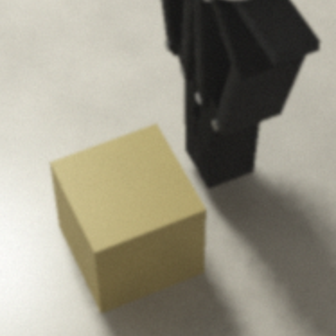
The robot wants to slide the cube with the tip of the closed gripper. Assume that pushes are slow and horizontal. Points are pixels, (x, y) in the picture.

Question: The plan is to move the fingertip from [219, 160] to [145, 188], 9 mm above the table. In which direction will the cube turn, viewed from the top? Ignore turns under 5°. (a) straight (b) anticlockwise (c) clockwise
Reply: b
